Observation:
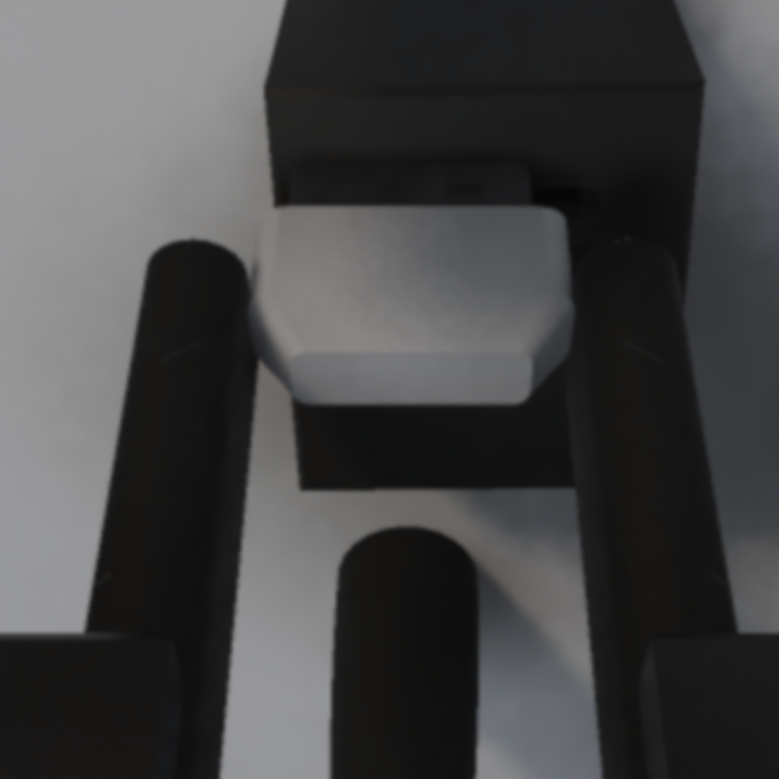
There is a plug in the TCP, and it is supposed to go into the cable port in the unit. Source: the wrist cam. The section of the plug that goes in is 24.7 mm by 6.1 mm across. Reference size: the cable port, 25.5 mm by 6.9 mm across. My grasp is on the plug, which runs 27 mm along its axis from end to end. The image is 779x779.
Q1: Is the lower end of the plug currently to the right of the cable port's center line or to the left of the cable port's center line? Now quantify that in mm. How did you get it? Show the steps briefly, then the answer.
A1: Leading end at [411, 182], cable port at [490, 216]
Gap along the axis ≈ 1.1 mm
Pushed straight in, it lands at [411, 177]
Its miss has a component of 78.4 px to the left
Scale that way ≈ 9.26 px/mm
Offset = 78.4 / 9.26 = 8.5 mm
Answer: 8.5 mm left
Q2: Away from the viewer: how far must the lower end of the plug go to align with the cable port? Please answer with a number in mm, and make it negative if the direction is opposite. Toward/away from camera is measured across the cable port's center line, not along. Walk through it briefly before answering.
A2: Leading end at [411, 182], cable port at [490, 216]
Gap along the axis ≈ 1.1 mm
Pushed straight in, it lands at [411, 177]
Its miss has a component of 40.5 px toward the viewer
Scale that way ≈ 8.18 px/mm
Offset = 40.5 / 8.18 = 5.0 mm
Answer: 5.0
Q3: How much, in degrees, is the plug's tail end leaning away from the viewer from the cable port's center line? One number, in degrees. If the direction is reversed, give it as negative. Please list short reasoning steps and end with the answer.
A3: If it were straight, the plug would be seen about 28° from end-on
It's seen about 43° from end-on
Its tail end leans 43 - 28 = 15° away from the viewer, so its leading end points toward the viewer
Answer: 15
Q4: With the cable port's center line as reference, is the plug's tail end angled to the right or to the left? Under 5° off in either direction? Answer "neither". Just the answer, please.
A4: neither
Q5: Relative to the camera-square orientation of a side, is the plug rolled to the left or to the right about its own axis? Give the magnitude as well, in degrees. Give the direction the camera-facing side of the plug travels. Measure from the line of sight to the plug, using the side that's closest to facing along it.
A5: 0°
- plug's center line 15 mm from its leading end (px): [411, 285]
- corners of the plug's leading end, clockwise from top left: [293, 161], [529, 161], [525, 203], [296, 203]
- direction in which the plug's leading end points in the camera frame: [0.00, -0.75, 0.67]
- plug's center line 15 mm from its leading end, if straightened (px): [408, 253]
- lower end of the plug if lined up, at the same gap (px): [490, 221]
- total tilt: 15°
